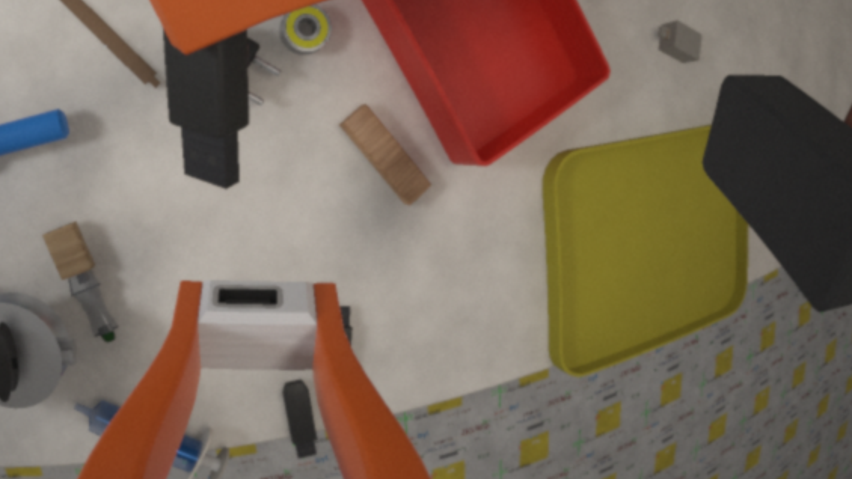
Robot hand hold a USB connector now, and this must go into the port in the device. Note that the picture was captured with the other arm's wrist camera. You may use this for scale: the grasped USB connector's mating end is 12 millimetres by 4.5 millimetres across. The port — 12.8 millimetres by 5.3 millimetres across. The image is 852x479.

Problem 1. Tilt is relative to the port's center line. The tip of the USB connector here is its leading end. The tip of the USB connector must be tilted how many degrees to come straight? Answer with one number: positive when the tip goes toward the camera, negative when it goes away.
-4°
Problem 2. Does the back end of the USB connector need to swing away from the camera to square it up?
No
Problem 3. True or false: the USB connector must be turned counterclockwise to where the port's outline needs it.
True
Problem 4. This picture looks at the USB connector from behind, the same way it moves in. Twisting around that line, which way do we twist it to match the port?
Counterclockwise.
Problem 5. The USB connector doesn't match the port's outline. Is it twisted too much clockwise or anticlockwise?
clockwise
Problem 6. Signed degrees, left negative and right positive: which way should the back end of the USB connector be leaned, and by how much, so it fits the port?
+2°
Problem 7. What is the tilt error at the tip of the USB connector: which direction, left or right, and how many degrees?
Right, 2°
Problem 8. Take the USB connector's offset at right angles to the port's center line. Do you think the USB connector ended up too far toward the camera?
No
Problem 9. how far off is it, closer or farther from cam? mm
farther, 10 mm
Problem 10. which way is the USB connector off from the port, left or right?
left
